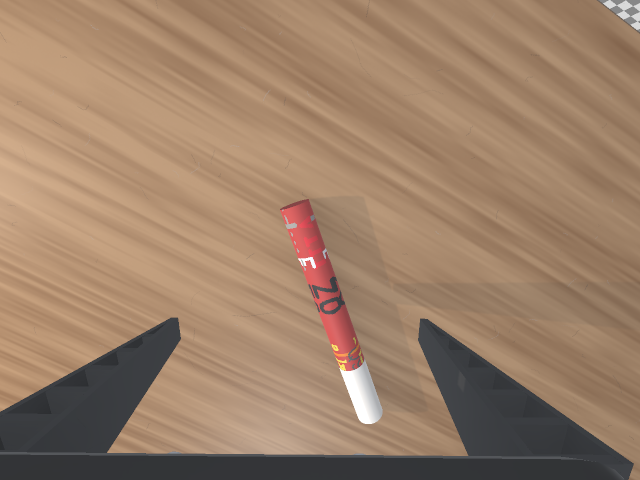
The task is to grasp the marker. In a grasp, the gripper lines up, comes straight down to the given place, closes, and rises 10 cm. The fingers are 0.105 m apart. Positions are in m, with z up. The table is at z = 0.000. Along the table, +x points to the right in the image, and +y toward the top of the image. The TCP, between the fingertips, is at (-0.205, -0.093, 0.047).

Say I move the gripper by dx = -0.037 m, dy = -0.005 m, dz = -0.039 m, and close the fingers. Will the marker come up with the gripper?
No
